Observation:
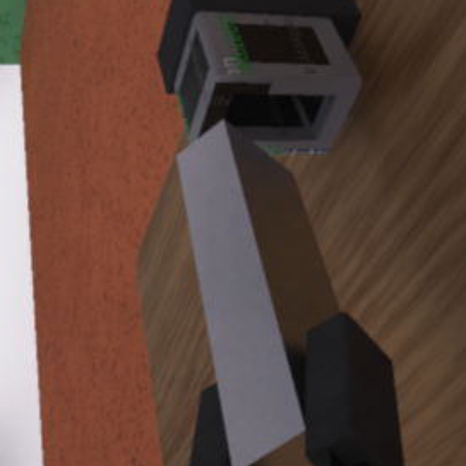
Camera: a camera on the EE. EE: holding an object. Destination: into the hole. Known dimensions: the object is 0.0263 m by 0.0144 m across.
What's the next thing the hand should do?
Tilt the object's back end 7° farther from the camera, pivoting on its tip. Turn it 36° counterclockwise, as seen from its back end. Move the object 13.3 mm right and 12.8 mm farther from the camera. Then slide it straight in.
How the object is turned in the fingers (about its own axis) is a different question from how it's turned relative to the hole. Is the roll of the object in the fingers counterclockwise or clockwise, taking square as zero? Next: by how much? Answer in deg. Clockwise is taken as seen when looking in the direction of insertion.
0°
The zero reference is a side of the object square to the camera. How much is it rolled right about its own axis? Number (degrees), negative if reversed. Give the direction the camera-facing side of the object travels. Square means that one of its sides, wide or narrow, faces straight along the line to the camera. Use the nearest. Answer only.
-29
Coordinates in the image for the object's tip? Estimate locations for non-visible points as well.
[236, 165]
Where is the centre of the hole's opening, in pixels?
[277, 118]
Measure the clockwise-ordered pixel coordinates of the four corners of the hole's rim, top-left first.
[233, 93], [337, 95], [317, 140], [216, 141]
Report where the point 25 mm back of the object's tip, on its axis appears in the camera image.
[258, 248]
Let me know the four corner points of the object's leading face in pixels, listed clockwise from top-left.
[176, 155], [223, 119], [293, 173], [248, 207]
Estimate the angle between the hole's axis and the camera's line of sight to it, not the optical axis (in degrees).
50
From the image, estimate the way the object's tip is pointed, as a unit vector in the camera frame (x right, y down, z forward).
[-0.18, -0.55, 0.82]
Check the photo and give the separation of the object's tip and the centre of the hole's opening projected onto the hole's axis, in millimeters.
20.2
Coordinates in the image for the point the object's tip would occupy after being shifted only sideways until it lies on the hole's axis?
[299, 177]
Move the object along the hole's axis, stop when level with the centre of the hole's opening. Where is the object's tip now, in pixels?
[217, 104]
